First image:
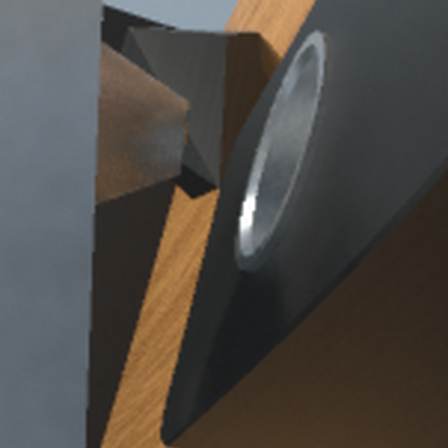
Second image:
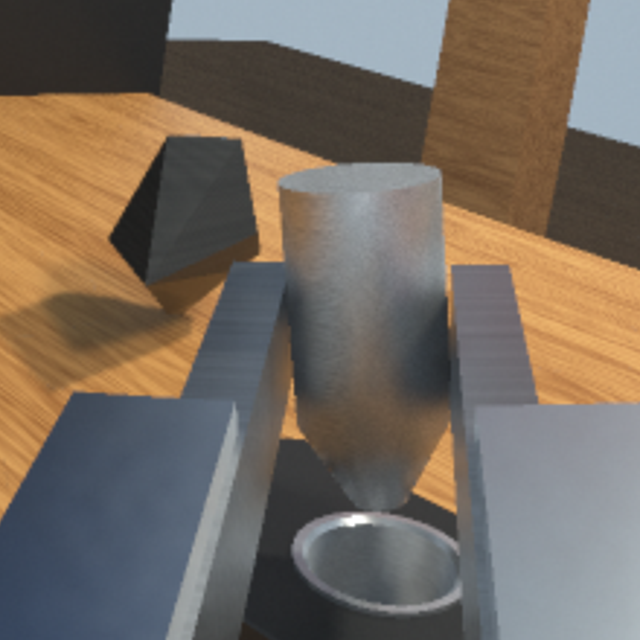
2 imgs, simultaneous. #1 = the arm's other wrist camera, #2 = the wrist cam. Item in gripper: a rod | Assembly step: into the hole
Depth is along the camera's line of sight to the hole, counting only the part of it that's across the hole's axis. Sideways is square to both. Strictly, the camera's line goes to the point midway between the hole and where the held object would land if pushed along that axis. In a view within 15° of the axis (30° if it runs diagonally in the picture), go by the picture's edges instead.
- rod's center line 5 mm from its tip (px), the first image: (143, 133)
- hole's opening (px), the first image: (278, 150)
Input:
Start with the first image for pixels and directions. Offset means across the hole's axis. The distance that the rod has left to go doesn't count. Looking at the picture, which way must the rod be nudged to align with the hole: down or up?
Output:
Up
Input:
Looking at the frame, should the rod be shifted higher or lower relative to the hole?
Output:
Higher
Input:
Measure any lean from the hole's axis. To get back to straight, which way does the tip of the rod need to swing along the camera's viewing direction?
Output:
Away from the camera
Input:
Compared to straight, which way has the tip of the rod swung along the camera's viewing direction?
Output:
Toward the camera
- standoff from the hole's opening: 11 mm
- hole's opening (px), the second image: (383, 558)
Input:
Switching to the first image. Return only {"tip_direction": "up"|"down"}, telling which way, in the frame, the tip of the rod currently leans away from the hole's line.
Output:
{"tip_direction": "up"}
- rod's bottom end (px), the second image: (380, 498)
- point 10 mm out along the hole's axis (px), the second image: (393, 509)
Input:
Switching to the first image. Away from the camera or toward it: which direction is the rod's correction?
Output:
Toward the camera.
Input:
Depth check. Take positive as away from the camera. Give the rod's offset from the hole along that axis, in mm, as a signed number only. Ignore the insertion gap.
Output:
+2
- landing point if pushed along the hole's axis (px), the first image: (271, 164)
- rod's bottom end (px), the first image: (184, 138)
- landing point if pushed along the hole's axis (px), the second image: (369, 553)
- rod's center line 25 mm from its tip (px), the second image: (370, 357)
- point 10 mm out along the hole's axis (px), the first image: (199, 126)
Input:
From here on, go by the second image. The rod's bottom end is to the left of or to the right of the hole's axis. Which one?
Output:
left
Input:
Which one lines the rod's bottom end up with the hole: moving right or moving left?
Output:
right
